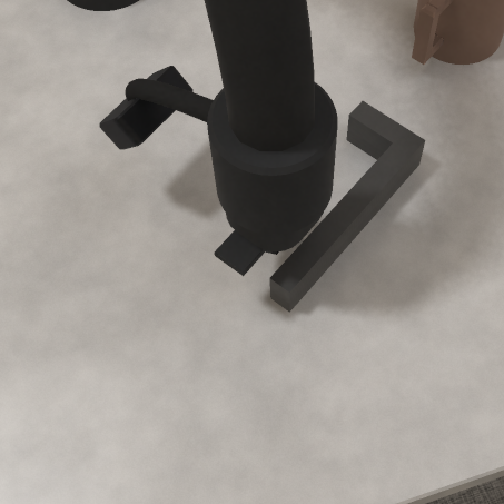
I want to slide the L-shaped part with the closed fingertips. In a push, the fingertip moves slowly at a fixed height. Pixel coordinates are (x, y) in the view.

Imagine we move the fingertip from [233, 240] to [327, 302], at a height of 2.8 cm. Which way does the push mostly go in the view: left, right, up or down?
right

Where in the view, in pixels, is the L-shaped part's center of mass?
[355, 199]

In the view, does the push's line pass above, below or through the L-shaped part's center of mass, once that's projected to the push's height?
Below it

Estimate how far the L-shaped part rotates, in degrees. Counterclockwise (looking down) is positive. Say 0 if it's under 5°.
21
